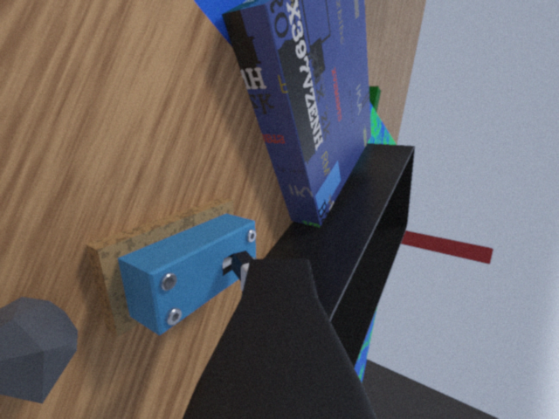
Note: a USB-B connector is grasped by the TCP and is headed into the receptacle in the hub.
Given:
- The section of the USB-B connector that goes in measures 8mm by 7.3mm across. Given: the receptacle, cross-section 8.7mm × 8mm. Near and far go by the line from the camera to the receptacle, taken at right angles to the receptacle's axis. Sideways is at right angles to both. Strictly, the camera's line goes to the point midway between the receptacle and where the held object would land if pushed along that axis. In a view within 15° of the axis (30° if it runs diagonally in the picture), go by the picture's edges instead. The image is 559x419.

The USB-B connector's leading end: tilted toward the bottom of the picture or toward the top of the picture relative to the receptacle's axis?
up

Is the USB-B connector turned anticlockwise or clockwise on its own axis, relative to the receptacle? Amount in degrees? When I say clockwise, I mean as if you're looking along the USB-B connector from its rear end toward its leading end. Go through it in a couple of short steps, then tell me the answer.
Across its leading end, its midline runs from (230, 261) to (248, 256)
Matched to the receptacle, that would run from (230, 261) to (248, 256)
So it's rolled about 0°
=> 0°

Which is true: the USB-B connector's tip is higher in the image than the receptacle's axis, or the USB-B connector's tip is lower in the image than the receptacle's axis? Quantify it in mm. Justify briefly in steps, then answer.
Leading end at (239, 258), receptacle at (229, 263)
Gap along the axis ≈ 6.1 mm
Pushed straight in, it lands at (229, 255)
Its miss has a component of 8.2 px toward the top of the picture
Scale that way ≈ 2.33 px/mm
Offset = 8.2 / 2.33 = 3.5 mm
=> higher, 3.5 mm

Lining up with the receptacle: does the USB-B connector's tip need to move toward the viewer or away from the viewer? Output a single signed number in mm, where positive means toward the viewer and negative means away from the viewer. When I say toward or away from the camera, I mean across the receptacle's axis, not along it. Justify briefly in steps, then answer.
Leading end at (239, 258), receptacle at (229, 263)
Gap along the axis ≈ 6.1 mm
Pushed straight in, it lands at (229, 255)
Its miss has a component of 3.3 px toward the viewer
Scale that way ≈ 1.4 px/mm
Offset = 3.3 / 1.4 = 2.4 mm
=> -2.4

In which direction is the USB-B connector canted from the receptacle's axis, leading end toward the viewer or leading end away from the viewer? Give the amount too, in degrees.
away, 18°
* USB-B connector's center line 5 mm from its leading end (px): (244, 264)
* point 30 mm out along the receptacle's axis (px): (287, 285)
